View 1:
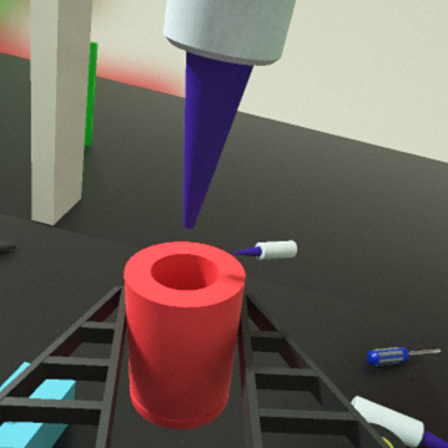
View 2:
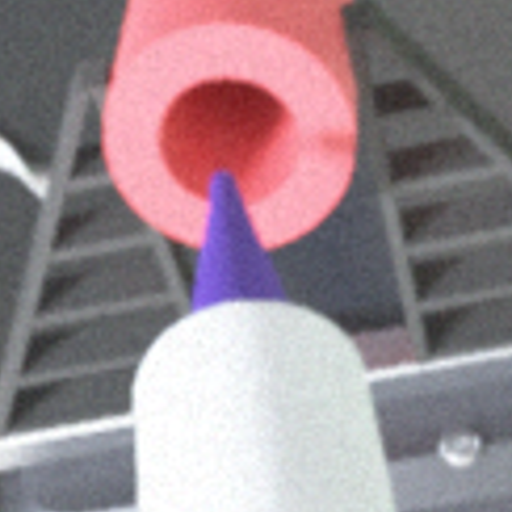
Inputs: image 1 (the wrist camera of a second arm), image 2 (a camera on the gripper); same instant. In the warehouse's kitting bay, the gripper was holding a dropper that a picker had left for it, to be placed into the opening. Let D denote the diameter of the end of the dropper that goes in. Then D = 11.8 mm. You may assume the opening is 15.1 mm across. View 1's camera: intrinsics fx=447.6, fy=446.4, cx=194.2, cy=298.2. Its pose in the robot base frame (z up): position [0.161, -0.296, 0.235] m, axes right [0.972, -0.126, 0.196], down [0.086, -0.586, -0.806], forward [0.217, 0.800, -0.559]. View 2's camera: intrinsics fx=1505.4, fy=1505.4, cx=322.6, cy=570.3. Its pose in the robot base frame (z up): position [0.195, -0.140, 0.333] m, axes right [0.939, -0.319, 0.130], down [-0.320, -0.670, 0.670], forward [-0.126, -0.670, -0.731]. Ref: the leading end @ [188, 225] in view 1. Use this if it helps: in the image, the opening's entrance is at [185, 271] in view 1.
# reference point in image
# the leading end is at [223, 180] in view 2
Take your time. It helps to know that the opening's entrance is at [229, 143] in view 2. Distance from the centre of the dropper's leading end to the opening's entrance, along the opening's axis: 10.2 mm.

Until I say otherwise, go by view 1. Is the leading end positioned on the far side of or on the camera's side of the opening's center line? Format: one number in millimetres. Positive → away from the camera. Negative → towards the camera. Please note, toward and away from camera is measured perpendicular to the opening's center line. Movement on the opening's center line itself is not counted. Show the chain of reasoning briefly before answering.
View 1: leading end at [188, 225], opening at [185, 271]
View 2: leading end at [223, 180], opening at [229, 143]
Let g be the gap along the axis, d the offset away from view 1's camera, and s the offset to the right in view 1
s ≈ 0.3 mm
In view 1 it looks 9.5 mm out along the axis: 0.85 g + 0.53 d = 9.5
In view 2 it looks 3.6 mm out along the axis: 0.49 g - 0.82 d - 0.28 s = 3.6
Solving: g = 10.2 mm, d = 1.6 mm
Answer: 1.6

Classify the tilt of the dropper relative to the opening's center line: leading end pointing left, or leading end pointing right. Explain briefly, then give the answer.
Leading end at [188, 225]
30 mm back along its center line: [217, 70]
If it were straight, that would be at [196, 66]
The difference has a component of 21.8 px right
At about 5.92 px/mm, that's 21.8 / 5.92 = 3.7 mm
Its rear end leans asin(3.7 / 30) = 7° that way, so its leading end points left
Answer: left

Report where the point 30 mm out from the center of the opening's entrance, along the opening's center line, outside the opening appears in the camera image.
[191, 130]

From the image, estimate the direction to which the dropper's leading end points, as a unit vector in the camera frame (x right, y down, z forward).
[-0.17, 0.77, 0.61]

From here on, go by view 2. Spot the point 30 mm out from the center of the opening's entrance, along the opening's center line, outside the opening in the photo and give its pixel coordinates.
[211, 310]

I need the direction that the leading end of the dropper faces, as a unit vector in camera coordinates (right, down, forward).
[-0.12, -0.71, 0.69]

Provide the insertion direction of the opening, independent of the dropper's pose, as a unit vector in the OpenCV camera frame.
[0.01, -0.71, 0.70]

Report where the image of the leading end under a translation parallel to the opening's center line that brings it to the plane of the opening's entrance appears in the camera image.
[228, 129]

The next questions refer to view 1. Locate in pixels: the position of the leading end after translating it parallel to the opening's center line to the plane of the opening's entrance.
[186, 267]

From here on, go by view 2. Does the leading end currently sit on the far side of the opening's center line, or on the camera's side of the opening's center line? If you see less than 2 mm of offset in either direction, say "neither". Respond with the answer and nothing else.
neither

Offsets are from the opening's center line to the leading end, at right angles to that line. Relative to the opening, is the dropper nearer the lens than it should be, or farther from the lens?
Nearer
